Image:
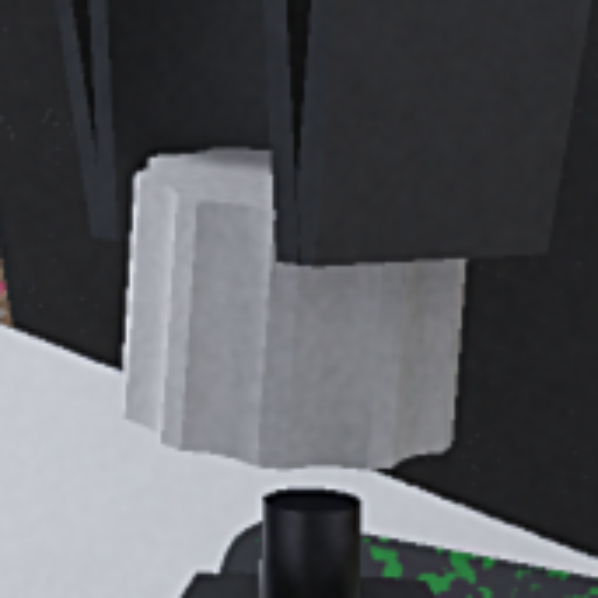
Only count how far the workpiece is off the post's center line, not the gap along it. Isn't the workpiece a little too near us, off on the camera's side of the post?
Yes
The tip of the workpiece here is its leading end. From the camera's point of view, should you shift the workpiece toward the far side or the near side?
The far side
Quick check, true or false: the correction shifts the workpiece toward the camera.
False
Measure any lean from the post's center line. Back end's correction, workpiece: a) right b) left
b
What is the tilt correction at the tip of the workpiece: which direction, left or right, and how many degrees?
Right, 2.8°
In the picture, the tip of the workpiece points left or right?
left
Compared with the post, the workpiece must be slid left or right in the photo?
Right
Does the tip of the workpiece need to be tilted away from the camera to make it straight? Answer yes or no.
no
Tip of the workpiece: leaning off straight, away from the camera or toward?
Away
